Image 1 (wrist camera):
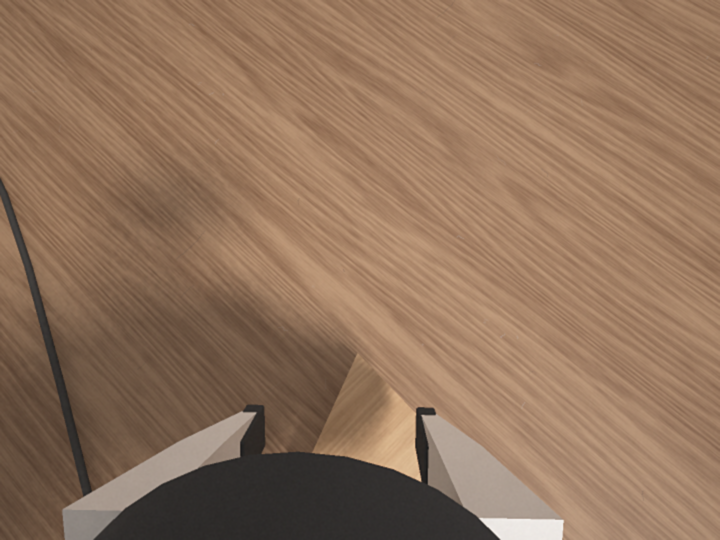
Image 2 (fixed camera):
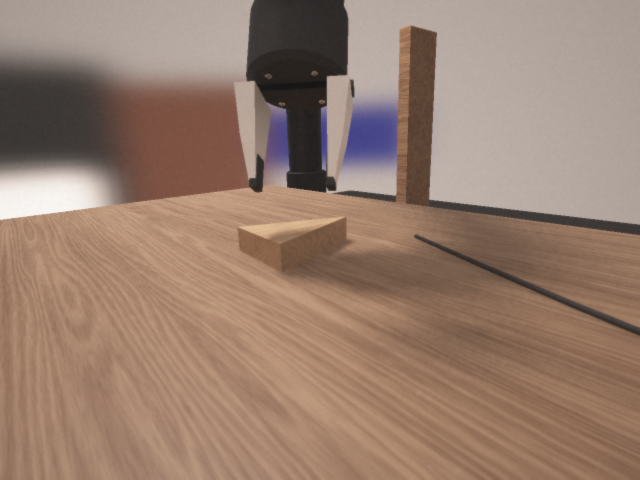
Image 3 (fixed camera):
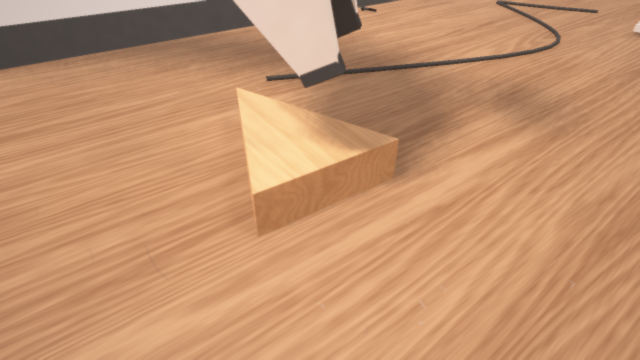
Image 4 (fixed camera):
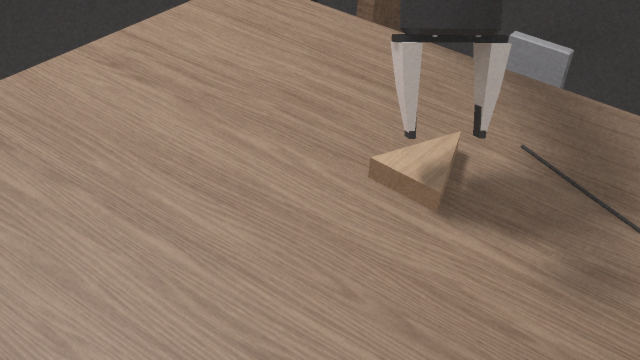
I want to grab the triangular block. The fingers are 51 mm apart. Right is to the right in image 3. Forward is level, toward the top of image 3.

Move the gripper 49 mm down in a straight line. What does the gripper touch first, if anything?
The triangular block
